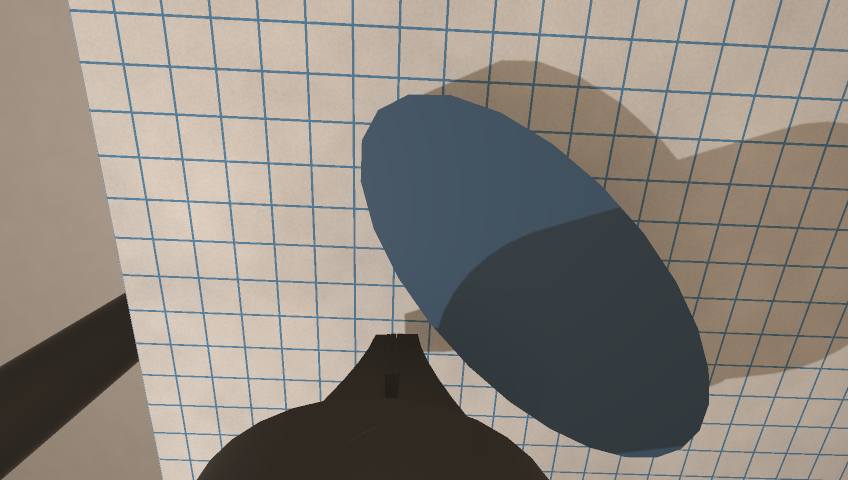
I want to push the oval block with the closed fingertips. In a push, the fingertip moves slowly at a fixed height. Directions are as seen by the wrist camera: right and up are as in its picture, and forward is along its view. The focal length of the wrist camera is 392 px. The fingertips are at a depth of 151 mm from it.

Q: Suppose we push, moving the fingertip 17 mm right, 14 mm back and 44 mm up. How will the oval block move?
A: It slides, and turns clockwise by about 25° (seen from above).

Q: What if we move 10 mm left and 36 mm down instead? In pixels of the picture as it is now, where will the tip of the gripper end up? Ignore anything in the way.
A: (372, 446)
